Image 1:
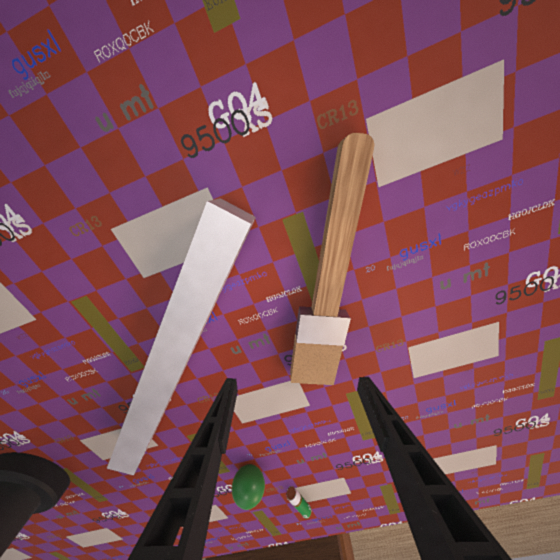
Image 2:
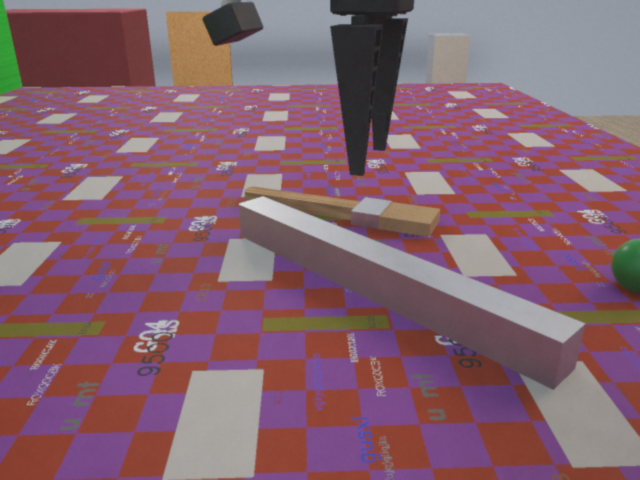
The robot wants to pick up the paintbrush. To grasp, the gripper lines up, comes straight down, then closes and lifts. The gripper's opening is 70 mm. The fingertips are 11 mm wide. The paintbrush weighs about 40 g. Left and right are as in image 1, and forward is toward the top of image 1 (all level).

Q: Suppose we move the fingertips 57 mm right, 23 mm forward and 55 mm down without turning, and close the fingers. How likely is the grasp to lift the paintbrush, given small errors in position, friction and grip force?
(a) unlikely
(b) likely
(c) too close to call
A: a

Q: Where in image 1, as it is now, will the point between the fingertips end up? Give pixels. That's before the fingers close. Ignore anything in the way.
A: (365, 303)
